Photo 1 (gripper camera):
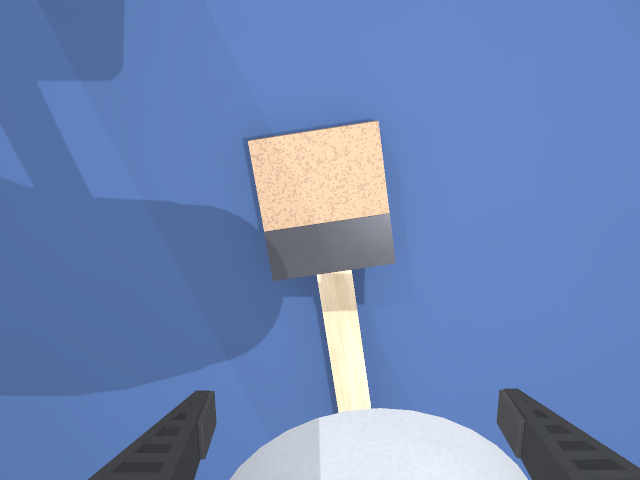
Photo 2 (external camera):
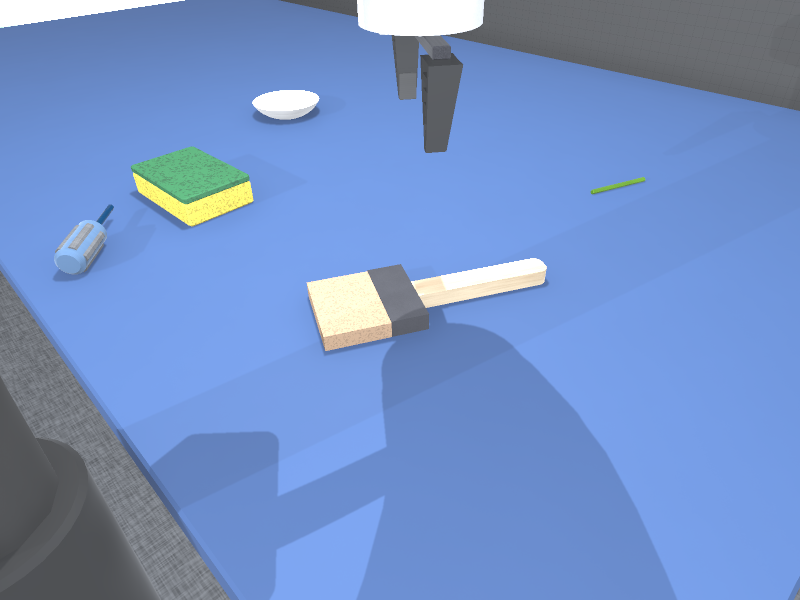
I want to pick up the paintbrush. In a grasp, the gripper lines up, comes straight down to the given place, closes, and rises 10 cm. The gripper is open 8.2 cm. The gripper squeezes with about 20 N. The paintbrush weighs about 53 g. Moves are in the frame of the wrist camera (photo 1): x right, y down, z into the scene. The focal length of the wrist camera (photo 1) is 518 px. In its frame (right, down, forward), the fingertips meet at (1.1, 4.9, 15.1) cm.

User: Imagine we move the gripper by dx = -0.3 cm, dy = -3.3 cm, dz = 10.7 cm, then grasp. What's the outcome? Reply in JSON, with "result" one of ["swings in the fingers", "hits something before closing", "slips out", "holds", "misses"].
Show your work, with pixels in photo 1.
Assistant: Open fingertips: (253, 270) and (418, 269)
Their height above the table: 1.8 cm
Way in: clear.
Between the pads: nothing. They close 0.5 cm short of it.
Answer: {"result": "misses"}
